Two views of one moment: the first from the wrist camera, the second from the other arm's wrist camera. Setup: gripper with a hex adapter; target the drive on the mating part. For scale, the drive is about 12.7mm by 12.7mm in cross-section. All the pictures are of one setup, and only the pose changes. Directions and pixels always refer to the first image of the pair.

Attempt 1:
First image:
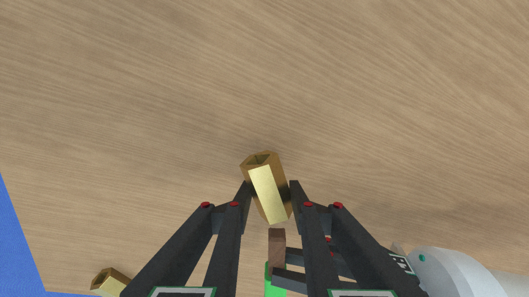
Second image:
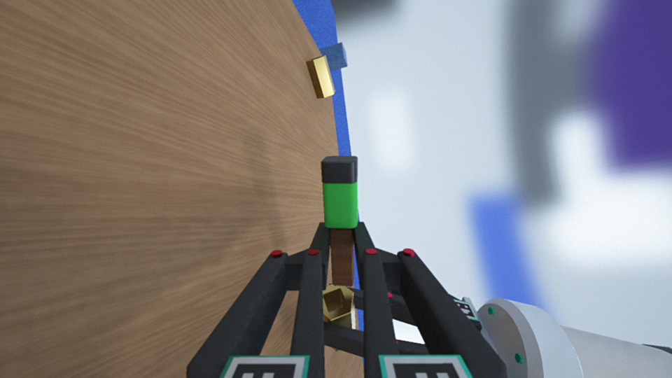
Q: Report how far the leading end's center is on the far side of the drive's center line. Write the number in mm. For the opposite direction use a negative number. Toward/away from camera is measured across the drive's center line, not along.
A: 6.1

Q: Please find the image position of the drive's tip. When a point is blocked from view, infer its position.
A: (277, 232)

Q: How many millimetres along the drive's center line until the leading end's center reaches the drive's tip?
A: 14.5 mm

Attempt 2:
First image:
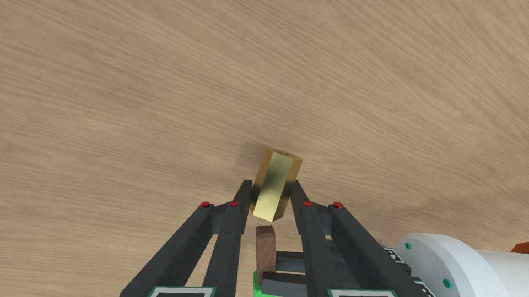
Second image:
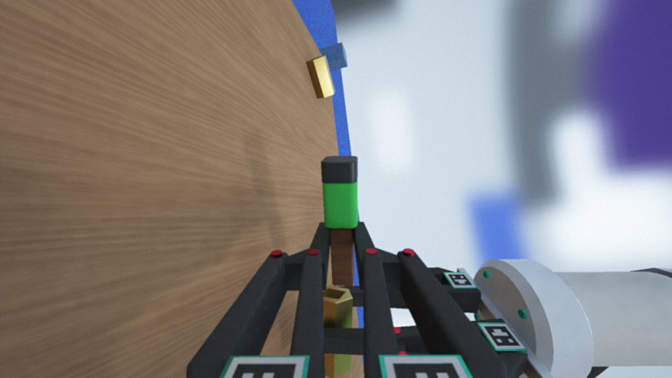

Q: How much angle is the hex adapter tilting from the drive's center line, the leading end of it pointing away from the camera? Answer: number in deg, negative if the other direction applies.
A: -3.0

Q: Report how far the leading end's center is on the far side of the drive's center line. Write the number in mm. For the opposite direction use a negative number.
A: 7.0

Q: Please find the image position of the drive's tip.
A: (265, 229)

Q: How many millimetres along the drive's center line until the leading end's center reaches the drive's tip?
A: 9.7 mm

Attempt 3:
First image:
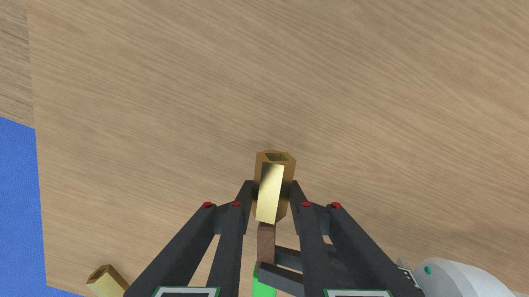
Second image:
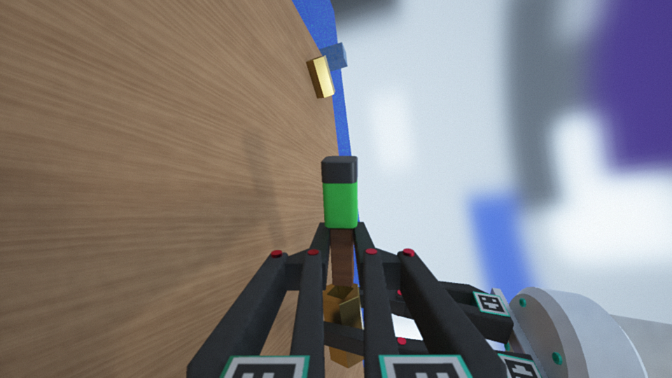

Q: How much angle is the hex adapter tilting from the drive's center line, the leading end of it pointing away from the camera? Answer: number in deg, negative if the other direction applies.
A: 6.9

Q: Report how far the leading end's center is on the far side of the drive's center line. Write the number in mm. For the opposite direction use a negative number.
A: 2.3

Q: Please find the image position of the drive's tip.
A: (267, 223)

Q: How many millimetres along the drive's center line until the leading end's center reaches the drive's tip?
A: 7.7 mm
